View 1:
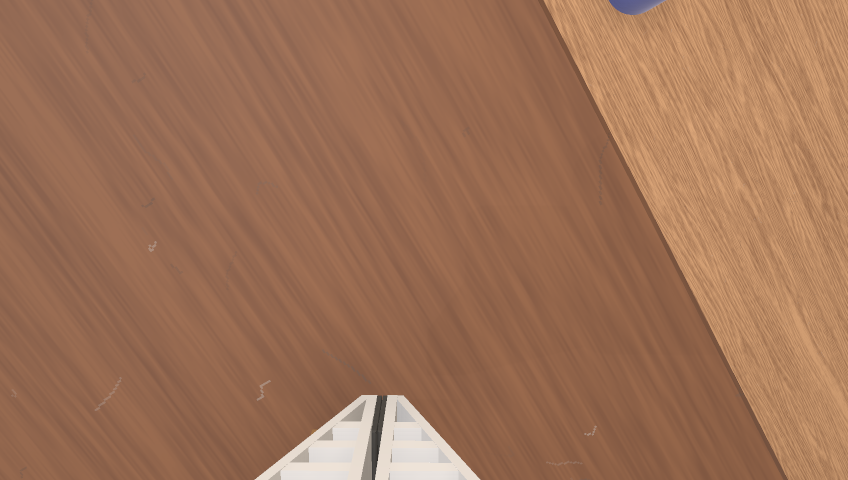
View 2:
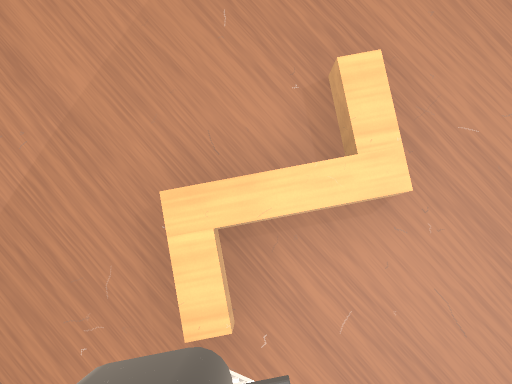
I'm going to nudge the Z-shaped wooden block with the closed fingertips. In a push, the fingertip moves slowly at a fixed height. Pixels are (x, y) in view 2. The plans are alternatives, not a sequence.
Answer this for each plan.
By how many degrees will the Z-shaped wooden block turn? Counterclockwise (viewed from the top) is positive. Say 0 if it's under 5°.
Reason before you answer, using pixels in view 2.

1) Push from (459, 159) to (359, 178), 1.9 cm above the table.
Center of mass: (284, 193)
The line of the push goes through the center of mass.
That leaves almost no lever to turn it.
Answer: 0

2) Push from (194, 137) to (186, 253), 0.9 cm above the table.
Center of mass: (284, 193)
Looking along the push, its line passes 5.4 cm right of the center of mass.
Pushing on the right turns it counterclockwise.
Answer: 24
